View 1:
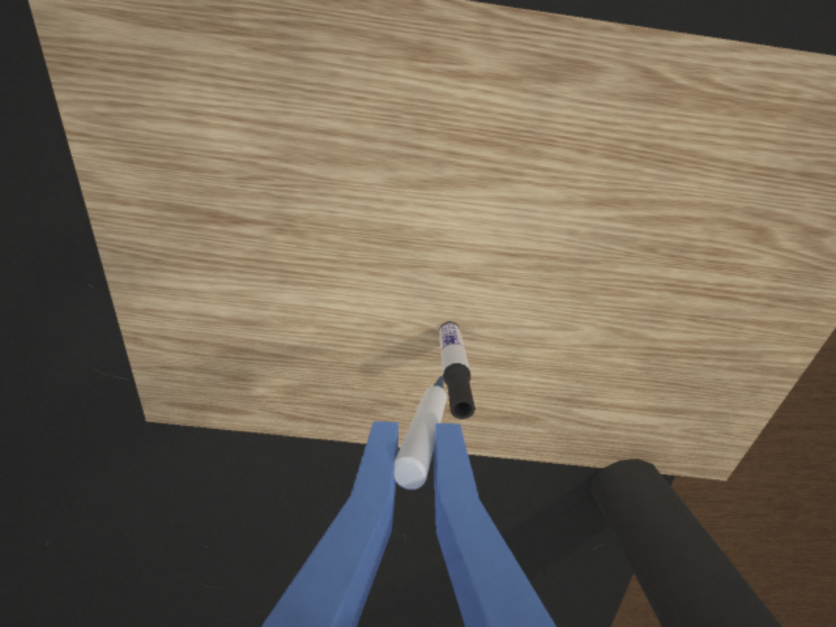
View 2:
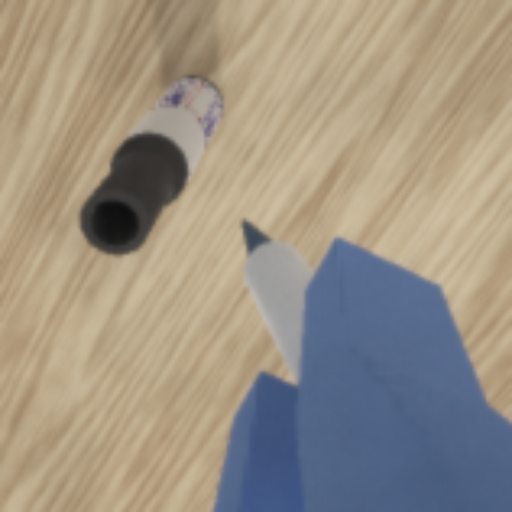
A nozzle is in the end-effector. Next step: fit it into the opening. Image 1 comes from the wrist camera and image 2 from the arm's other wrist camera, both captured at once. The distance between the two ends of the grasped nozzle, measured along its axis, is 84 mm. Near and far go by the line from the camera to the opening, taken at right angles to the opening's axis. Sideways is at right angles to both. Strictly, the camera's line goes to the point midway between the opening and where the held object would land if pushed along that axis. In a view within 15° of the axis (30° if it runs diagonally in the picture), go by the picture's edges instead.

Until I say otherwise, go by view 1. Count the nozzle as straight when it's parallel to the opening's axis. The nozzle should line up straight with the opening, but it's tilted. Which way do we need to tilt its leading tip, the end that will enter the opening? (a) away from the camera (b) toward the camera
b
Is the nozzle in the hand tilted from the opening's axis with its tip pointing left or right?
Right
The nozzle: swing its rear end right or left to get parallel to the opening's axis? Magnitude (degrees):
Right, 8°
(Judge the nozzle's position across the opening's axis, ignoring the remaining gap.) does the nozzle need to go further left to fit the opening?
no
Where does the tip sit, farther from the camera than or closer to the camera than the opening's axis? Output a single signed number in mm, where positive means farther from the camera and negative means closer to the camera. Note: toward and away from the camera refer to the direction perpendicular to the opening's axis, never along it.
-25.9
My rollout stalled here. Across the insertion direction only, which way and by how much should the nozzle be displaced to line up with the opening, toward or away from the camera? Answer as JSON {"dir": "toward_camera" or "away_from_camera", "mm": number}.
{"dir": "away_from_camera", "mm": 25.9}
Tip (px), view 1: x=442, y=376
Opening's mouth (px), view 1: x=462, y=409
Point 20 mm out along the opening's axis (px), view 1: x=467, y=434
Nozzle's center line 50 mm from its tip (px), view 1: x=426, y=420
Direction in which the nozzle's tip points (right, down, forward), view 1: [0.19, -0.16, 0.97]
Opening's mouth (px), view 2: x=114, y=223
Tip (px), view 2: x=245, y=222
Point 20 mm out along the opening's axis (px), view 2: x=86, y=264
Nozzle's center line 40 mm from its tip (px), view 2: x=292, y=300
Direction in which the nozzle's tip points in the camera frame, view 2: [-0.29, -0.31, 0.91]
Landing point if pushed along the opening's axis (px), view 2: x=246, y=218
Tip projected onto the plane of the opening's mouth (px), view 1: x=441, y=374
